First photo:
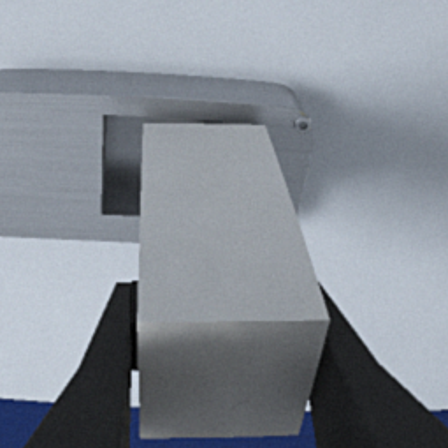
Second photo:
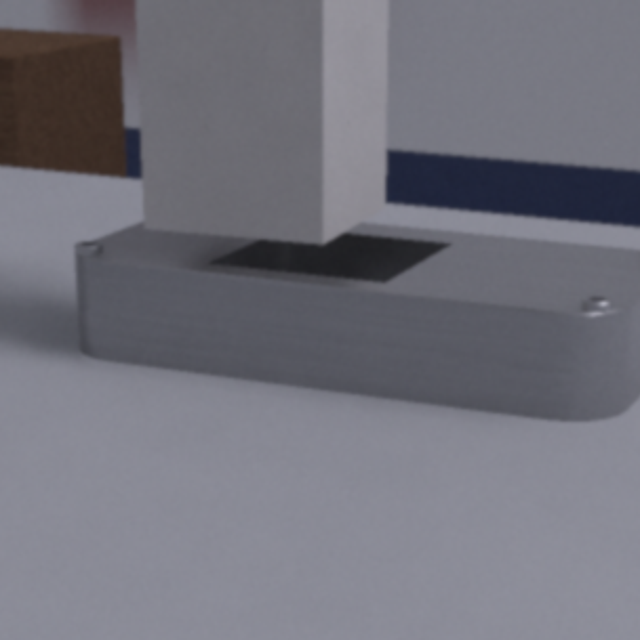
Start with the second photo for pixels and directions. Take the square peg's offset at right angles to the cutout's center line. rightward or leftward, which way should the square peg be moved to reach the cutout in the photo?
rightward
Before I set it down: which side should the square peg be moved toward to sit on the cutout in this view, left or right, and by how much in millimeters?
Right, 13.3 millimeters
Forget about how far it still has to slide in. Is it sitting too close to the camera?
No
